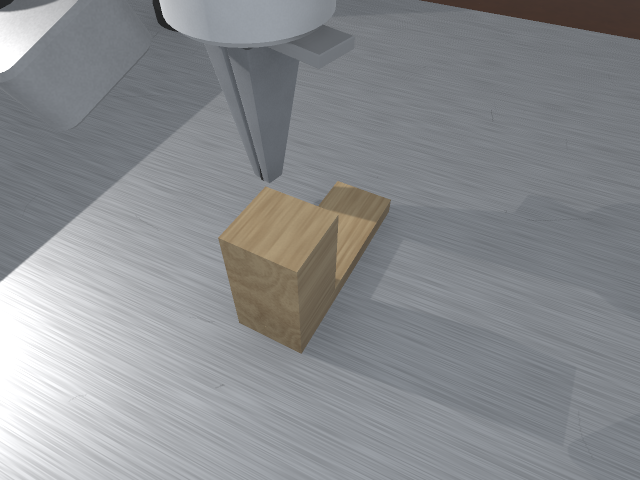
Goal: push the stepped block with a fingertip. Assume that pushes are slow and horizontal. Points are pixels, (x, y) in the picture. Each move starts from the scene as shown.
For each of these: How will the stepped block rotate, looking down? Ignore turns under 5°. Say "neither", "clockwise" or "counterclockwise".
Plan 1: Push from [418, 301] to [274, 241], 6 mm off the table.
counterclockwise
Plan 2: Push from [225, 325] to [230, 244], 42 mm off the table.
clockwise
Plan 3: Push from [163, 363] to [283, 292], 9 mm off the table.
neither
